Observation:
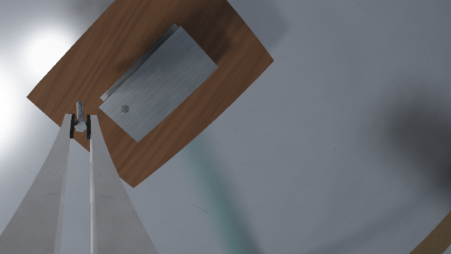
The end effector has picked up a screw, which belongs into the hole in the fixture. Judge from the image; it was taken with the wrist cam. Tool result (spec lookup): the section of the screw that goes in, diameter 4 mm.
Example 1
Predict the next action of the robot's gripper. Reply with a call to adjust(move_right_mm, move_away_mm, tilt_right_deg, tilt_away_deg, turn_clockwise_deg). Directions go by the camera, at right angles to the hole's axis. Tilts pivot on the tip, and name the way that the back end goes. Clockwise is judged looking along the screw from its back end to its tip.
adjust(29.1, 3.6, -8, -4, 0)
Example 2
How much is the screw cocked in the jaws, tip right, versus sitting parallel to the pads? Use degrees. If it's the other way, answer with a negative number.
-3
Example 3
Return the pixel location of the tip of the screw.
(79, 103)
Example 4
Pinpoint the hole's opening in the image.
(125, 108)
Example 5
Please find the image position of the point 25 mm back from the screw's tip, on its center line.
(80, 122)
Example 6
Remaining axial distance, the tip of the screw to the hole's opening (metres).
0.008 m
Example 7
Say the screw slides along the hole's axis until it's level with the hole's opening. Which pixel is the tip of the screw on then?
(80, 98)
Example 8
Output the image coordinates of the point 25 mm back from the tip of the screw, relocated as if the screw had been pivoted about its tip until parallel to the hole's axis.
(74, 119)
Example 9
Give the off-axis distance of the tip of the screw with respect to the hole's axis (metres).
0.029 m
